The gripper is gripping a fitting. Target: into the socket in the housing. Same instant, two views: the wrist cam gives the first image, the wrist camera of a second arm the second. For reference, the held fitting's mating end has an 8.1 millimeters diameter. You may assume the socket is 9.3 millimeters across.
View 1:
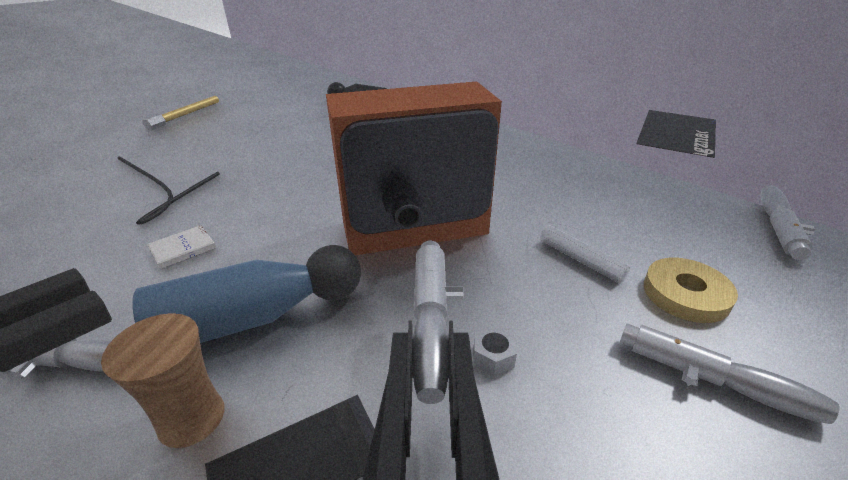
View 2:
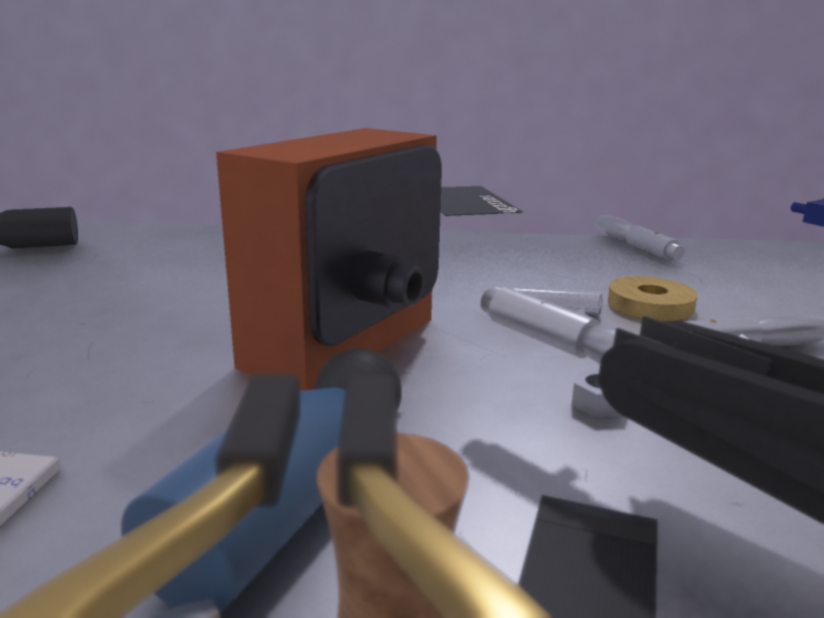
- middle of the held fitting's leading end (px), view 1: [430, 248]
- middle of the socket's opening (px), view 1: [408, 217]
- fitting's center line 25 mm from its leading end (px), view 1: [430, 290]
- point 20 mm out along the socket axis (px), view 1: [419, 242]
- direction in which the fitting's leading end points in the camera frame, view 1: [0.01, -0.60, 0.80]
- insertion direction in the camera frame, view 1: [-0.25, -0.56, 0.79]
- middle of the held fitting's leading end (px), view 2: [488, 299]
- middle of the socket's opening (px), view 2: [414, 286]
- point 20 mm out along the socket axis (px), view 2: [469, 299]
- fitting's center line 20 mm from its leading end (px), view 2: [540, 320]
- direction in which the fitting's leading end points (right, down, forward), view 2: [-0.67, -0.30, 0.68]
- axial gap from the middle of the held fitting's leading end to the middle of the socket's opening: 24.8 mm
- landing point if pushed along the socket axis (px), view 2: [420, 283]
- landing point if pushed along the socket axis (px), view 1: [415, 216]
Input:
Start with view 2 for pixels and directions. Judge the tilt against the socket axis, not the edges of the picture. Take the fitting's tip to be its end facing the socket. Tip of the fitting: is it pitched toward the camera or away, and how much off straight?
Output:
Away, 14°
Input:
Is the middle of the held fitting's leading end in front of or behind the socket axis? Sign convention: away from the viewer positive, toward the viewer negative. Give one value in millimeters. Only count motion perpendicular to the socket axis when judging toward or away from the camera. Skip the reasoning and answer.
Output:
3.1
